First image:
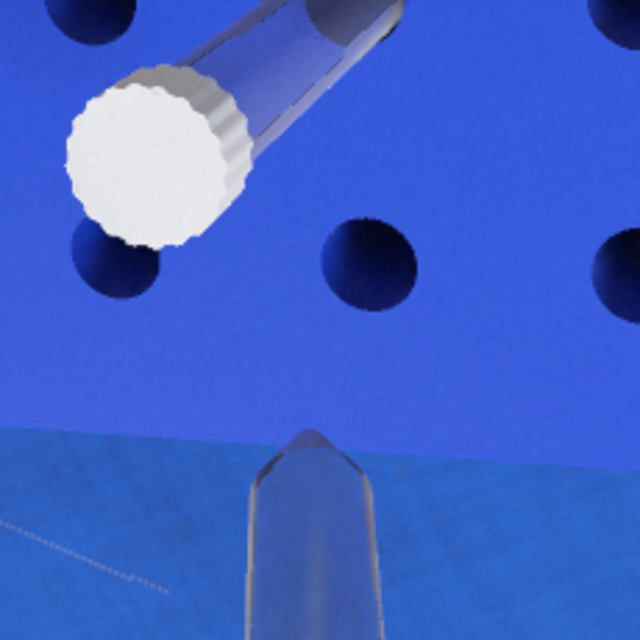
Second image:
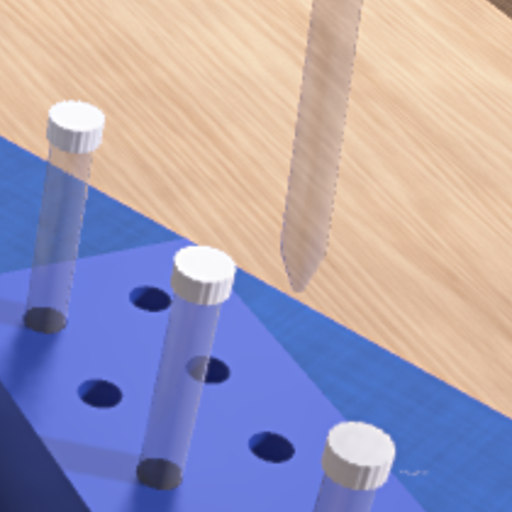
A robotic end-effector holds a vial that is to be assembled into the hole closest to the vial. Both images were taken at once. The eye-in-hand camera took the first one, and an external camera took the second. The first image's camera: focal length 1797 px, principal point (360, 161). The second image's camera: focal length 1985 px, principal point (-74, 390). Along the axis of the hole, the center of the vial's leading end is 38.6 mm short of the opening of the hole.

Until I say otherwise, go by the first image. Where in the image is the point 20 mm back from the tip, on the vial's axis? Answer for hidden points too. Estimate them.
(313, 591)
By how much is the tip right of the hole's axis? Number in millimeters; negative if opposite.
+5.1
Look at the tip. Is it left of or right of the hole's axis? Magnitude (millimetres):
Right, 5.1 mm
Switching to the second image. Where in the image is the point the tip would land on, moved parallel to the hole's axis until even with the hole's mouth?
(261, 432)
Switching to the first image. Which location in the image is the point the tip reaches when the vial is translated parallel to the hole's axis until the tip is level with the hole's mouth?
(417, 272)
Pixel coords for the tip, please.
(309, 441)
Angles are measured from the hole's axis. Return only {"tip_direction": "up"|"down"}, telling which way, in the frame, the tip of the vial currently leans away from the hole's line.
{"tip_direction": "up"}
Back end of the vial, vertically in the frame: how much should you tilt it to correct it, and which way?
5°, up
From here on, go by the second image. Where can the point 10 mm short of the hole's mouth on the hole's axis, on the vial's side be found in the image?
(280, 412)
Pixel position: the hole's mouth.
(271, 447)
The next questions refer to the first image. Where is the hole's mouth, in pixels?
(368, 264)
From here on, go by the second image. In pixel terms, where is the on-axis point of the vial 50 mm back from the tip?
(330, 49)
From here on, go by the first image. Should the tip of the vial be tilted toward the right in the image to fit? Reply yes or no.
yes
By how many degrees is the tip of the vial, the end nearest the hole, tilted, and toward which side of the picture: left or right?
17° to the left
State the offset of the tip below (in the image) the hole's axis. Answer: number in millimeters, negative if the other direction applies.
+0.3
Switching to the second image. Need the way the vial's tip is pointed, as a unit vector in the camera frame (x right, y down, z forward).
[-0.06, 0.93, 0.37]
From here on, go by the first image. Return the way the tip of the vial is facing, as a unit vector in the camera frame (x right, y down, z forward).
[-0.04, -0.39, 0.92]
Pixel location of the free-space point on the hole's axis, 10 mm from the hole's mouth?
(342, 301)
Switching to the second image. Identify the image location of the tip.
(297, 290)
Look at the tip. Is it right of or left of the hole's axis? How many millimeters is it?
Left, 2.8 mm
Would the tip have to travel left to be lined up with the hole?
No
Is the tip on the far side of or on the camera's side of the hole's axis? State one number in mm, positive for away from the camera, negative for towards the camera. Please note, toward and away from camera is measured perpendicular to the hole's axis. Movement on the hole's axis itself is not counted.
+4.3
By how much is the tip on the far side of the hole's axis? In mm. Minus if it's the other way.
+4.3
